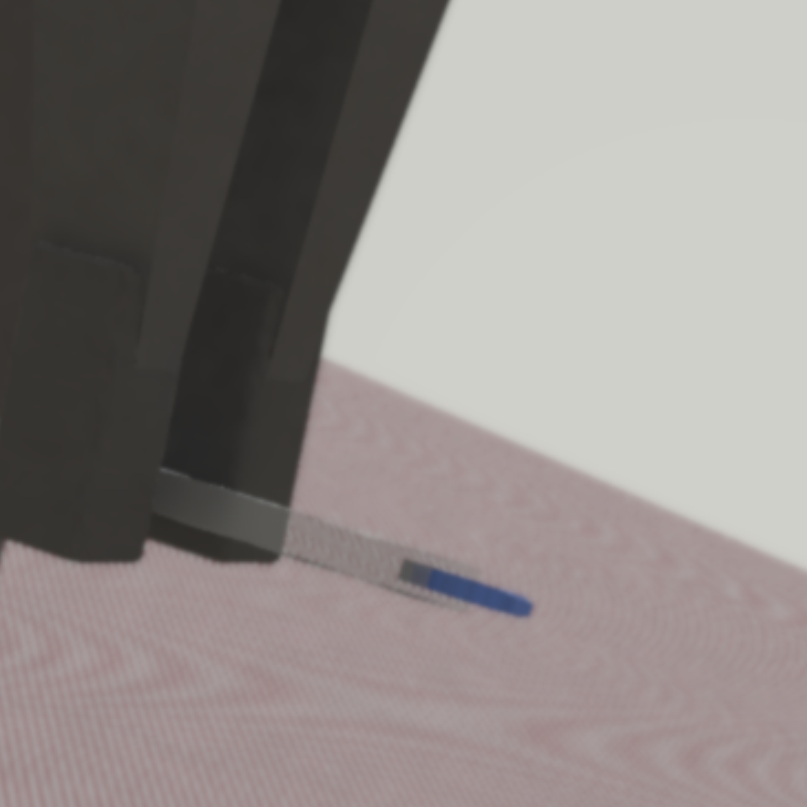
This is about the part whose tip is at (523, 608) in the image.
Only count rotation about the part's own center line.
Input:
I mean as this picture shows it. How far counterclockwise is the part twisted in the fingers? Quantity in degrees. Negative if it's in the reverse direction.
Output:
-10
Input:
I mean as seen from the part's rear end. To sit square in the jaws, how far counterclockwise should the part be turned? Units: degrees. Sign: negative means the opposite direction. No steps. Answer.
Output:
-10
